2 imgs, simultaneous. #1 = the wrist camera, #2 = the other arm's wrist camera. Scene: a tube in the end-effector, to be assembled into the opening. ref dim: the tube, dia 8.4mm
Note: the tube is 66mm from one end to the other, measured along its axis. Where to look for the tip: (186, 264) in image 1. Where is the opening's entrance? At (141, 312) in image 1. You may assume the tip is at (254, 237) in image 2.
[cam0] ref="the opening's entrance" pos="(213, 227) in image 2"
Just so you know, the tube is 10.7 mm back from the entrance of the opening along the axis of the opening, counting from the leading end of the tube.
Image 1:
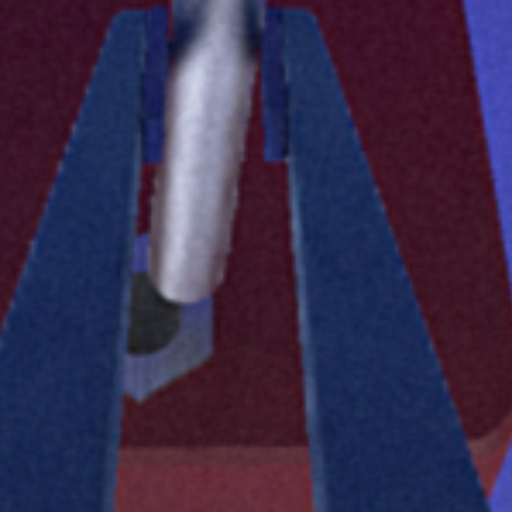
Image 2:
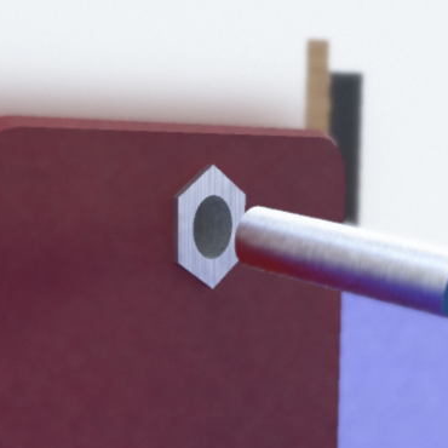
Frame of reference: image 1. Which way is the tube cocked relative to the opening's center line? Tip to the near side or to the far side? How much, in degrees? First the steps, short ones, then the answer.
Tip at (186, 264)
30 mm back along its center line: (209, 82)
If it were straight, that would be at (188, 112)
The difference has a component of 30.5 px to the far side
At about 9.61 px/mm, that's 30.5 / 9.61 = 3.2 mm
Its back end leans asin(3.2 / 30) = 6° that way, so its tip points to the near side
Answer: Near side, 6°
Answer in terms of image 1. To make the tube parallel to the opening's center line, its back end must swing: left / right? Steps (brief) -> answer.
Tip at (186, 264)
30 mm back along its center line: (209, 82)
If it were straight, that would be at (188, 112)
The difference has a component of 21.2 px right
At about 10.55 px/mm, that's 21.2 / 10.55 = 2.0 mm
Its back end leans asin(2.0 / 30) = 4° that way, so its tip points left
Answer: Left
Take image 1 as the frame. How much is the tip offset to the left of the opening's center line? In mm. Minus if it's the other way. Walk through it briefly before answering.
Tip at (186, 264), opening at (141, 312)
Gap along the axis ≈ 10.7 mm
Pushed straight in, it lands at (185, 308)
Its miss has a component of 43.9 px right
Scale that way ≈ 8.93 px/mm
Offset = 43.9 / 8.93 = 4.9 mm
Answer: -4.9
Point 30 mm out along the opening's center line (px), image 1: (137, 175)
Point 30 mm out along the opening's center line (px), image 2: (397, 243)
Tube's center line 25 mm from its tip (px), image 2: (412, 274)
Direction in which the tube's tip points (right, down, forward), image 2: [-0.85, -0.22, 0.48]
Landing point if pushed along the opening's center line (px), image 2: (191, 231)
